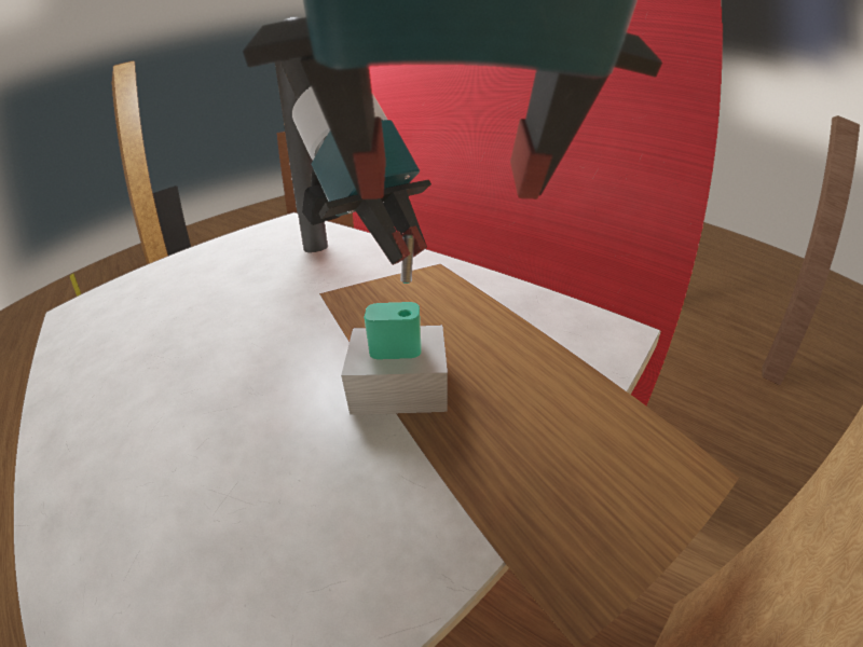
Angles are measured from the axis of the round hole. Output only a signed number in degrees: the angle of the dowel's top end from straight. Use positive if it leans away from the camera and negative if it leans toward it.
5
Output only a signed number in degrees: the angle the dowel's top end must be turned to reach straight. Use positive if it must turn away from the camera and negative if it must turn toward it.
-5
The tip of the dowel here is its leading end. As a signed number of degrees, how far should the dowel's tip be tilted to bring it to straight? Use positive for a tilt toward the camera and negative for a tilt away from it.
-5°
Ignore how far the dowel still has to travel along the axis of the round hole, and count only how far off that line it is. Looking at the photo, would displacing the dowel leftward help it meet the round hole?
Yes
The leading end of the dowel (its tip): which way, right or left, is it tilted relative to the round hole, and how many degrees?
Left, 7°
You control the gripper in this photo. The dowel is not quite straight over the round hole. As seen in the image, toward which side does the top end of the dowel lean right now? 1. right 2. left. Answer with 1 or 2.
1
